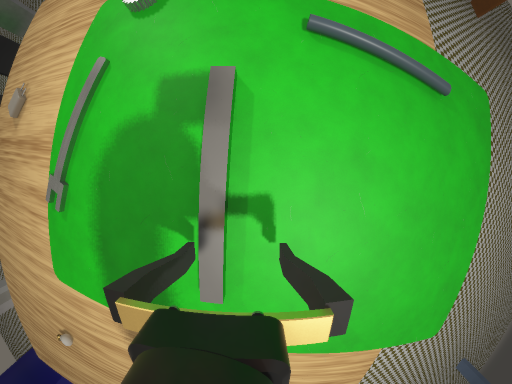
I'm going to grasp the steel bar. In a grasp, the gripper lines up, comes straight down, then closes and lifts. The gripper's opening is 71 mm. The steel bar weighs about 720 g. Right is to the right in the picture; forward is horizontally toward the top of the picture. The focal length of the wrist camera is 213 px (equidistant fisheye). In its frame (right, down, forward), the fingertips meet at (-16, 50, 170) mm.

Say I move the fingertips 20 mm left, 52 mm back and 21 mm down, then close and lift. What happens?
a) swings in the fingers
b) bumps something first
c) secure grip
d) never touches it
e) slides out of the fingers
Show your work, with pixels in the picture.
Open fingertips: (186, 288) and (255, 291)
Their height above the table: 5 mm
Way in: clear.
The fingers overlap it by 13 mm from their tips.
Width at the pads: 23 mm
Once gripped, the pads press on it head-on.
Weight: about 720 g
Center of mass: (214, 188), 105 mm horizontally from the middle of where it's gripped
That's more twist than the pads can resist.
Answer: a
